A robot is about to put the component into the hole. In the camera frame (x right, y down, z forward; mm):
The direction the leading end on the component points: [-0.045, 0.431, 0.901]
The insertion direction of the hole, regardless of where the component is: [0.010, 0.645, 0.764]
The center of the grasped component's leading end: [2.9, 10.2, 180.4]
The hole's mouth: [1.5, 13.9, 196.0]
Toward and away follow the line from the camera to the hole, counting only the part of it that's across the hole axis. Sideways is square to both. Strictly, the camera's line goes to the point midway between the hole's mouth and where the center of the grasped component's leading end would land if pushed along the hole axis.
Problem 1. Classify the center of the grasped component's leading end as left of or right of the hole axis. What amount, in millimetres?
1.6 mm right
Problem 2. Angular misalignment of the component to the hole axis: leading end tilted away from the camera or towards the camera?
away
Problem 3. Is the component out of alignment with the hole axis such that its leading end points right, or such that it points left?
left
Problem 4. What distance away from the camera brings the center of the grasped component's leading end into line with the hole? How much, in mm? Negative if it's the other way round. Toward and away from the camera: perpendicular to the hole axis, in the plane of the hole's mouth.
7.2
